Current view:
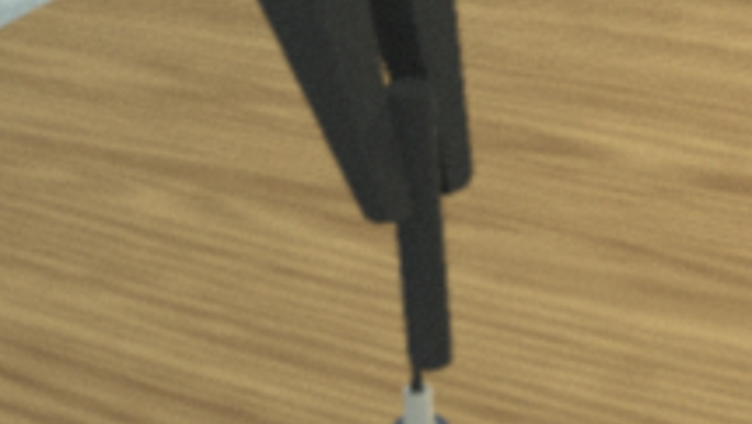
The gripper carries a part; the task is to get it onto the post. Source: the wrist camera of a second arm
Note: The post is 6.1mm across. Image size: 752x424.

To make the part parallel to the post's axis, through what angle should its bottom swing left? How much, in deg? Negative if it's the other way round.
1.2
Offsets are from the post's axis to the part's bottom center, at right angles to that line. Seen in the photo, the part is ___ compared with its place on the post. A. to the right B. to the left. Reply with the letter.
A
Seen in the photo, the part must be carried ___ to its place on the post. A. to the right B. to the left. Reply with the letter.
B
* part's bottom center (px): x=430, y=360
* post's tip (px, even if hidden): x=415, y=364
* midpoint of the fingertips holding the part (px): x=422, y=204
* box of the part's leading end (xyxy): [407, 347, 453, 373]
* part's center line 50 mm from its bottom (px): x=410, y=124
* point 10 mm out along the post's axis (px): x=412, y=321
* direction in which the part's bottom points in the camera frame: [0.07, 0.90, 0.43]
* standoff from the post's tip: 0.3 mm
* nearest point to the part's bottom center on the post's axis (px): x=415, y=363
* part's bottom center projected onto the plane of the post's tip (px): x=430, y=361
